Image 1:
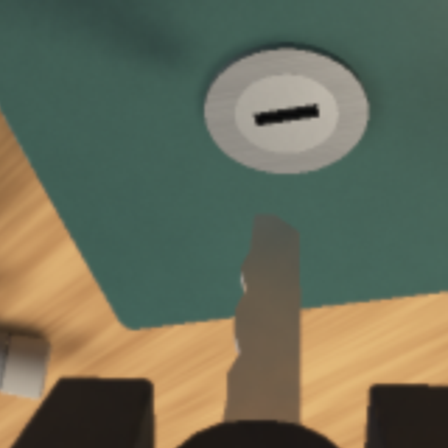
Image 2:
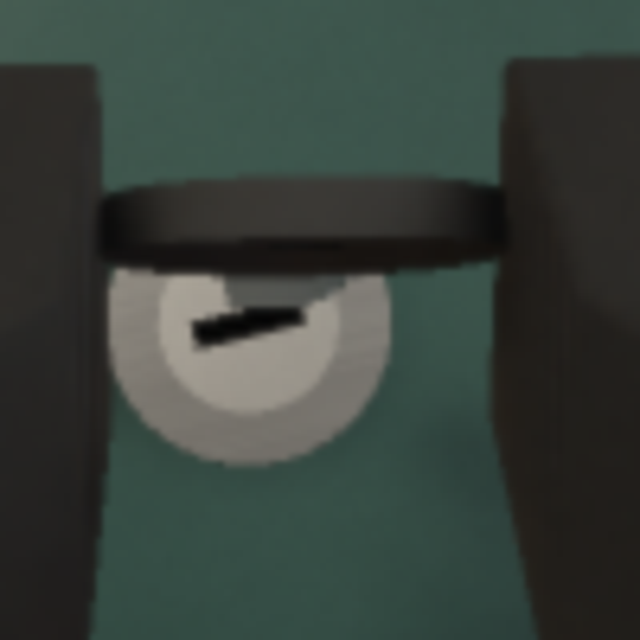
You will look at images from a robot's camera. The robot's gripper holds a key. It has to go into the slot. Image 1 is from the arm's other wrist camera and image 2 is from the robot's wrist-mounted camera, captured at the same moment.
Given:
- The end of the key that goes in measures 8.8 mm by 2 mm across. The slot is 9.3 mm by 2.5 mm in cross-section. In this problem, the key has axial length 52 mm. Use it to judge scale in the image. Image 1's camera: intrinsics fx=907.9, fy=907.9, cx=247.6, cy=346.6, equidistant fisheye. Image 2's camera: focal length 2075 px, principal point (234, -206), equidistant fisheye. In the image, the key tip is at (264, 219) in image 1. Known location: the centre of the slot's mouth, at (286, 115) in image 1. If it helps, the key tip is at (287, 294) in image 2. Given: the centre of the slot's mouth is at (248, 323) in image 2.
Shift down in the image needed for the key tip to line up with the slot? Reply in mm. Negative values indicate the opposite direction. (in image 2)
0.7
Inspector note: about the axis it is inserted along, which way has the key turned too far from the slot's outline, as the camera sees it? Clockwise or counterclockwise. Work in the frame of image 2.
clockwise
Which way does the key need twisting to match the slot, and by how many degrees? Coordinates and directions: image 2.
Counterclockwise, 13°
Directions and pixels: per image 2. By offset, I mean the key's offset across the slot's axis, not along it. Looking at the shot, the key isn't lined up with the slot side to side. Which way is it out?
Right
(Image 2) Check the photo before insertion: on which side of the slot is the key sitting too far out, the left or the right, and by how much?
The right, 2.8 mm
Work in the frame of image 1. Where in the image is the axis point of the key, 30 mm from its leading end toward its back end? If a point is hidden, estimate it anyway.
(260, 421)
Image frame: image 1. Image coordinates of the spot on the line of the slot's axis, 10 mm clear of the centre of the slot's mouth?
(286, 162)
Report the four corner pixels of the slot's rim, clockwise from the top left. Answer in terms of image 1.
(252, 113), (317, 103), (320, 116), (256, 126)
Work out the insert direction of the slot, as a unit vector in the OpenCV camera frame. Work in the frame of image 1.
[0.03, -0.82, 0.58]
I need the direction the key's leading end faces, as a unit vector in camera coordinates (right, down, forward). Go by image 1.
[0.03, -0.82, 0.58]
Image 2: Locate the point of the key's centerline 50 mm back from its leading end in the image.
(308, 211)
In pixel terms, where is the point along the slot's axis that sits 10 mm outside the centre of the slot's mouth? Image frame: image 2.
(248, 314)
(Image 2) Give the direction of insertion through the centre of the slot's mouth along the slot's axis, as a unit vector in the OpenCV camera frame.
[0.01, 0.32, 0.95]
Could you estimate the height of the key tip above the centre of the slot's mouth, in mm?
20.2 mm
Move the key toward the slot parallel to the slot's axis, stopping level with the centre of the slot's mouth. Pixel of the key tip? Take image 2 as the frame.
(283, 314)
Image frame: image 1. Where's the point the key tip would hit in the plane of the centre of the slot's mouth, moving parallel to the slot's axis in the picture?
(266, 117)
